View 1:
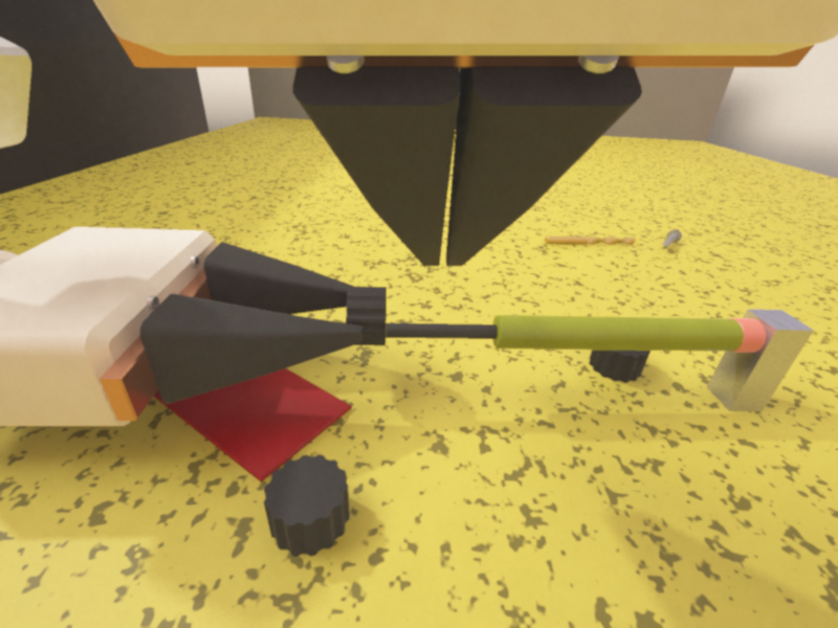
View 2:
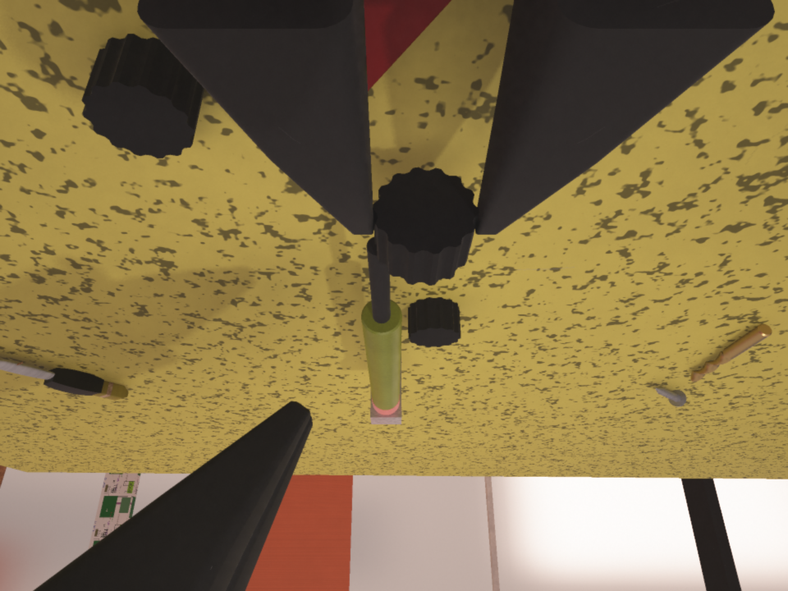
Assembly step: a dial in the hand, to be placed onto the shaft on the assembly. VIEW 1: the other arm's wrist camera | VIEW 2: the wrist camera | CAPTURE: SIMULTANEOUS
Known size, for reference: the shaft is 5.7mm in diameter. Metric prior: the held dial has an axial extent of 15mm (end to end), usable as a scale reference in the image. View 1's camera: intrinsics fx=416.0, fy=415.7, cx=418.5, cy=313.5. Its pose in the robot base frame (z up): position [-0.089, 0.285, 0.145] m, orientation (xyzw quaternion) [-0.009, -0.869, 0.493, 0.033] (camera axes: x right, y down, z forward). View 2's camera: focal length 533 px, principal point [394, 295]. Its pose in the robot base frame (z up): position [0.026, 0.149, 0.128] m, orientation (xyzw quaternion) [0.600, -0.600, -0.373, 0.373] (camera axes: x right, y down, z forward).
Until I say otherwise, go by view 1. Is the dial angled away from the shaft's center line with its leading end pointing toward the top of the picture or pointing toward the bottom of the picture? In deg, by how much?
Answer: 0°
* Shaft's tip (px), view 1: [385, 330]

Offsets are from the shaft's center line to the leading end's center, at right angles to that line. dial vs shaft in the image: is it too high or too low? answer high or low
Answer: high

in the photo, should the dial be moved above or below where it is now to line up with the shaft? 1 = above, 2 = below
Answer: 2
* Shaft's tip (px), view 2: [378, 245]
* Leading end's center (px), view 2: [422, 243]
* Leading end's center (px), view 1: [386, 316]
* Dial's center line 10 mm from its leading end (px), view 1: [360, 315]
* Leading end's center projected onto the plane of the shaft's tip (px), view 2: [422, 244]
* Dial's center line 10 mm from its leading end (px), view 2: [424, 220]
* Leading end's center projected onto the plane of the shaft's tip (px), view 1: [386, 316]
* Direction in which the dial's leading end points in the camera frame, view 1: [1.00, 0.02, 0.07]

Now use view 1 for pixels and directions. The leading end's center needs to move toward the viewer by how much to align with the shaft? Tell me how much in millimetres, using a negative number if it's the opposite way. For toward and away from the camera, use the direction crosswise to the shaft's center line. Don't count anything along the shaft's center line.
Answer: 9.6

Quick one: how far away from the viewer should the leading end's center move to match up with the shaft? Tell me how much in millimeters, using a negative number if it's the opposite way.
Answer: -9.6
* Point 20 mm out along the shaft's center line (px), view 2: [375, 196]
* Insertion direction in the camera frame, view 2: [0.00, 0.44, 0.90]
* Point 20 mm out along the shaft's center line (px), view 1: [332, 329]
